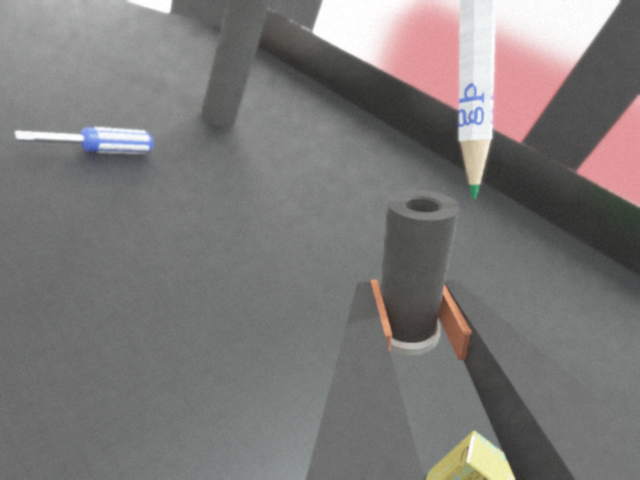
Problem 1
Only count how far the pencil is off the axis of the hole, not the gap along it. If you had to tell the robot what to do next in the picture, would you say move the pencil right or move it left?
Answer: I'd say move it left.
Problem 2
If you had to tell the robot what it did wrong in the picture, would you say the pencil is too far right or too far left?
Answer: I'd say it's too far right.
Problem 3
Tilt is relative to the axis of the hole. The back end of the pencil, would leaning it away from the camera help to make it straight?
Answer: No
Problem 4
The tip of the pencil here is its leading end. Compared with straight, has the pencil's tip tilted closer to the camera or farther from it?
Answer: Closer to the camera.
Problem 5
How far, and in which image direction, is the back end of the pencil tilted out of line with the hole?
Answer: 9° to the left
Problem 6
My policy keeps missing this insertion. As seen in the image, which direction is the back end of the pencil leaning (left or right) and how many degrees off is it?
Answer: Left, 9 degrees
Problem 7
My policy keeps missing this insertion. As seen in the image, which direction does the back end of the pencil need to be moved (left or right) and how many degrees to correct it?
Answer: Right, 9 degrees
